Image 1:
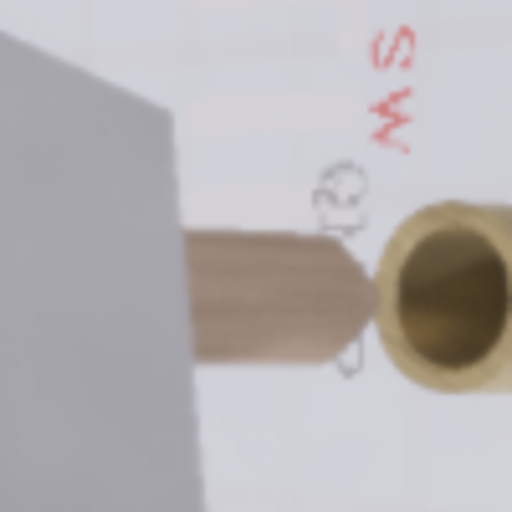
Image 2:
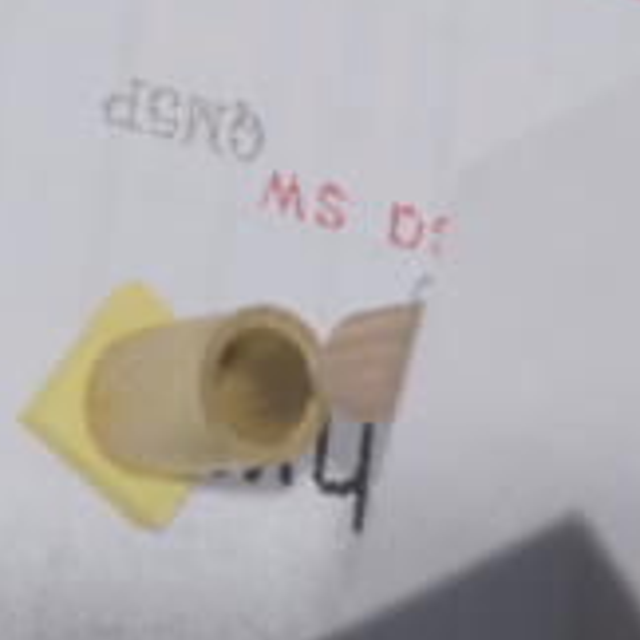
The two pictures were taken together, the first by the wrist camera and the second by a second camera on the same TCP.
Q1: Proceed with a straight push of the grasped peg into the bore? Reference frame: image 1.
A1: Yes. It's lined up and straight, so push it straight in.
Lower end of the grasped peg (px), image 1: [364, 300]
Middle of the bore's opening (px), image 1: [448, 297]
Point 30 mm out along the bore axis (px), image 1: [159, 290]
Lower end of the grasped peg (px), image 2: [327, 372]
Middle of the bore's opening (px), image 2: [267, 384]
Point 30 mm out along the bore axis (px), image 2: [489, 349]
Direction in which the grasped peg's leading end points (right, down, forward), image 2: [-0.71, 0.21, 0.67]
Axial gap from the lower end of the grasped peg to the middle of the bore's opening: 9.3 mm
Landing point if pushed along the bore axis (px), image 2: [264, 382]
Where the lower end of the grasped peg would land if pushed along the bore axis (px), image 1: [447, 302]
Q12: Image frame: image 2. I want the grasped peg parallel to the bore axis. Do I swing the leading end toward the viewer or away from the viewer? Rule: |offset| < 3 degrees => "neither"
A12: neither
